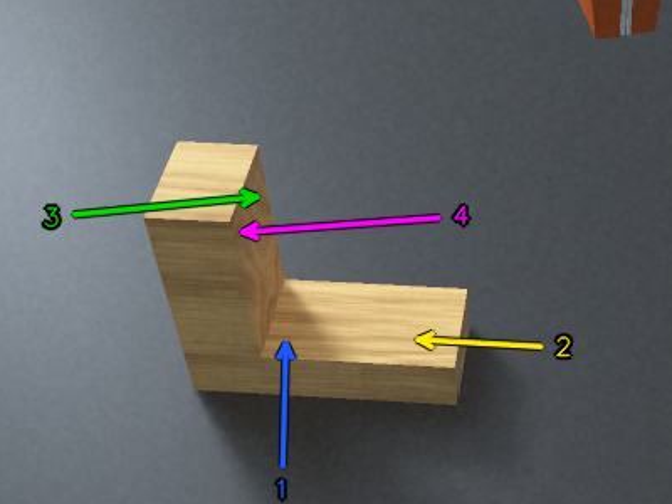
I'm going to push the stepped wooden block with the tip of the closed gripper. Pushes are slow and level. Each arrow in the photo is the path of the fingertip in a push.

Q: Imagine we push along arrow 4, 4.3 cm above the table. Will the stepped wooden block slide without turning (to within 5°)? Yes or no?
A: No
